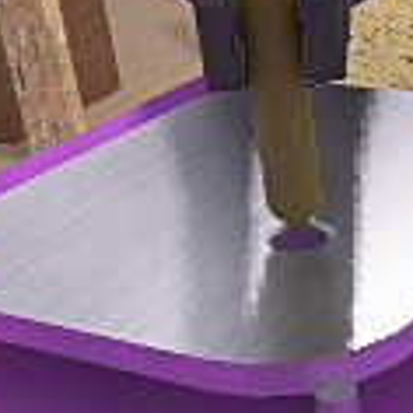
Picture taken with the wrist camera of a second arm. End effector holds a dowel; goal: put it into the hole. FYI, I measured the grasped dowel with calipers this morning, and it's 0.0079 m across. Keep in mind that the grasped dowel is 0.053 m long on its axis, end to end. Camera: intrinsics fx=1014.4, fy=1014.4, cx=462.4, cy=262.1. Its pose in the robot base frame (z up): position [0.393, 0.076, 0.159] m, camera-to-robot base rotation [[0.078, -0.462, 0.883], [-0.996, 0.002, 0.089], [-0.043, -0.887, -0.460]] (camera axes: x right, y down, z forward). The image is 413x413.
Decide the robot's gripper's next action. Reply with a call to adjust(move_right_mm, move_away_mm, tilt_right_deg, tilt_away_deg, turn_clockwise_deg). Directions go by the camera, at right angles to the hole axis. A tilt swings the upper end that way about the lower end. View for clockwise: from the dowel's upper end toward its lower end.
adjust(0.1, 0.0, 0, 0, 0)
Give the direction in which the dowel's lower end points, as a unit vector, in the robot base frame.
[0.00, 0.00, -1.00]
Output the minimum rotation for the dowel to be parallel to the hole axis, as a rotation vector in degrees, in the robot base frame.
[0, 0, 0]
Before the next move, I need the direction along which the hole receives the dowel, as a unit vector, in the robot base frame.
[0.00, 0.00, -1.00]
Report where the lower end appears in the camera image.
(296, 221)
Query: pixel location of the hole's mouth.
(299, 235)
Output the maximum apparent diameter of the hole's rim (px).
60 px
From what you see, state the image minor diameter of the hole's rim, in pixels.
25 px
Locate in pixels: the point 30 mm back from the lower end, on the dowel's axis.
(269, 12)
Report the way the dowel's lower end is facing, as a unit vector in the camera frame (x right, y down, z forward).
[0.04, 0.88, 0.46]
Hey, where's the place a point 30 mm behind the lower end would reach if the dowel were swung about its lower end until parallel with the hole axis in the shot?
(269, 12)
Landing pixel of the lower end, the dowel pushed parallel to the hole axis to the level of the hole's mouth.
(298, 235)
